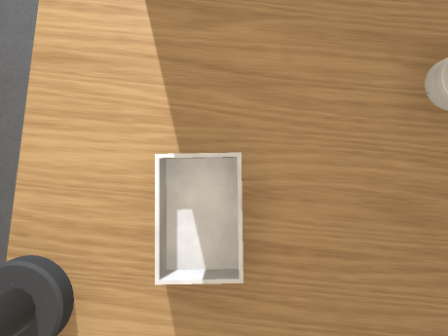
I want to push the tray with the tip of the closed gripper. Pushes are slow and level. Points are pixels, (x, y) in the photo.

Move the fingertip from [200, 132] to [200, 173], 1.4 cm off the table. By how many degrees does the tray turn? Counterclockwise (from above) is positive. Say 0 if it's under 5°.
0
